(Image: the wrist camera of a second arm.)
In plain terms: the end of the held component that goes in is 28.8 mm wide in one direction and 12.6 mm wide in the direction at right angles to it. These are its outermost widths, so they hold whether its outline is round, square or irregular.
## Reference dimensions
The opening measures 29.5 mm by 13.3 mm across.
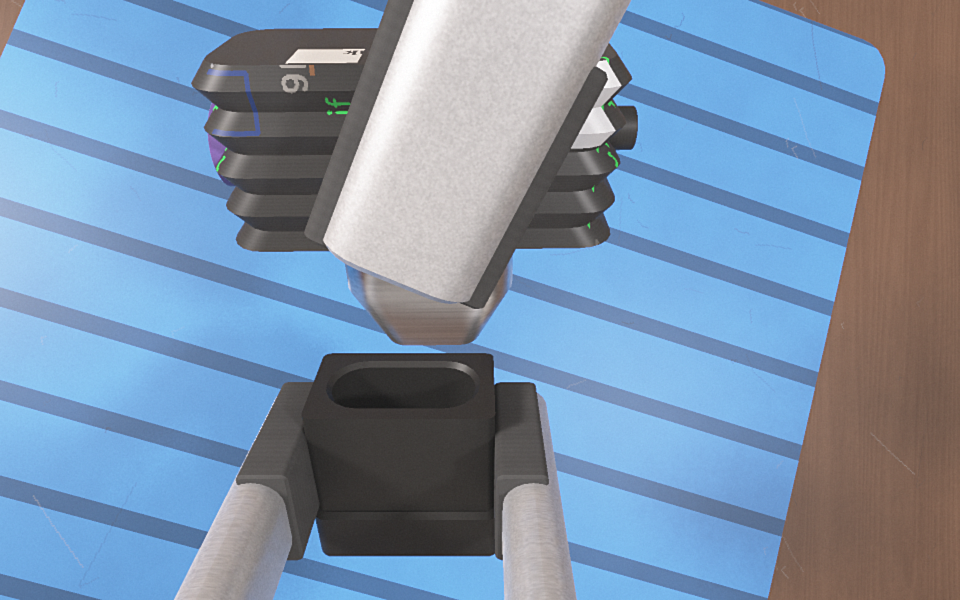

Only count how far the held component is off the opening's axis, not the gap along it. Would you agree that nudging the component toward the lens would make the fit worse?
Yes
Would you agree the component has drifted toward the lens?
Yes
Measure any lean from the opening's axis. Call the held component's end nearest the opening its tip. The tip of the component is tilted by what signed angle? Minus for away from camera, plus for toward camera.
-5.1°
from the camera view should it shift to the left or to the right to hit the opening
to the left
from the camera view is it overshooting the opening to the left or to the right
to the right
